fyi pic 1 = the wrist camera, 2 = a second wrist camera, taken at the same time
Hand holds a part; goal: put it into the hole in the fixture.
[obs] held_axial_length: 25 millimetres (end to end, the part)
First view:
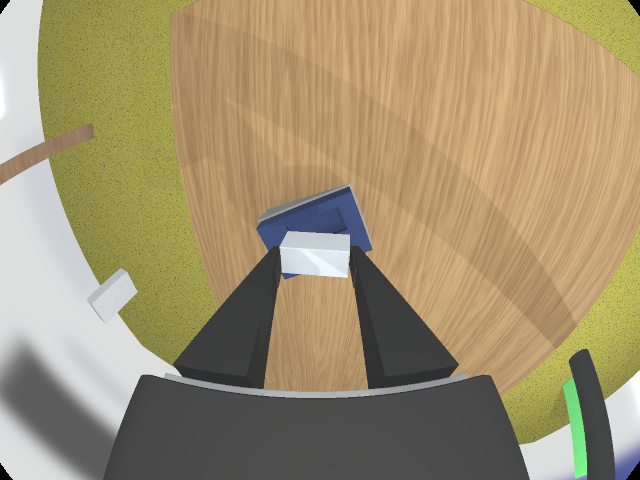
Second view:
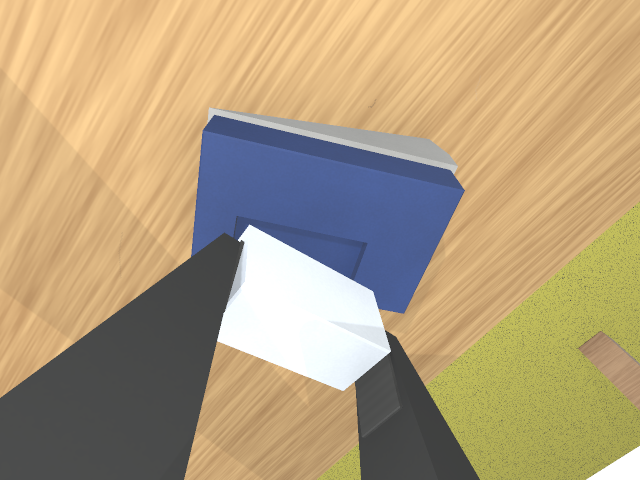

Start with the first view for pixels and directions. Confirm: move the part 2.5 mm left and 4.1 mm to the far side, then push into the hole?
No. That move goes the wrong way. Swing the part's back end 5 degrees right, pivoting on its leading end. Twist it 23 degrees counterclockwise, as seen from its back end. Move the part 2.5 mm left and 4.1 mm to the near side. Then guide it straight in.

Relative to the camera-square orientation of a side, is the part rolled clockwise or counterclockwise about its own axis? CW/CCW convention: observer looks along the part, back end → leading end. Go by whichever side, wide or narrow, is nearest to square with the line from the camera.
counterclockwise
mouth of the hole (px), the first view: (316, 228)
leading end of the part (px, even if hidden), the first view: (318, 244)
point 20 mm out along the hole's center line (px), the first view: (315, 238)
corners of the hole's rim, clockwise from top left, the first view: (285, 226), (338, 206), (347, 229), (296, 248)
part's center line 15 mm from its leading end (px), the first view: (316, 255)
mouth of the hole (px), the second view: (296, 254)
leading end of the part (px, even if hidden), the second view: (295, 281)
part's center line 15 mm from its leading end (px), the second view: (298, 316)
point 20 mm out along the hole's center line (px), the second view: (294, 290)
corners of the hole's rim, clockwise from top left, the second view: (236, 215), (367, 243), (350, 288), (228, 265)
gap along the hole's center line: 21.5 mm
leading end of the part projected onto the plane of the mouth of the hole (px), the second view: (298, 243)
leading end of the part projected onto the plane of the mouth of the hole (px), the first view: (319, 232)

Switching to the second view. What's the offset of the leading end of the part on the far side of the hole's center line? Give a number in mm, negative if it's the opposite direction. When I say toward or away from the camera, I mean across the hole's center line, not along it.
-4.8

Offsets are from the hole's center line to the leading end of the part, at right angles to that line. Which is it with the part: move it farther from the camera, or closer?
Move it farther from the camera, 4.8 mm.
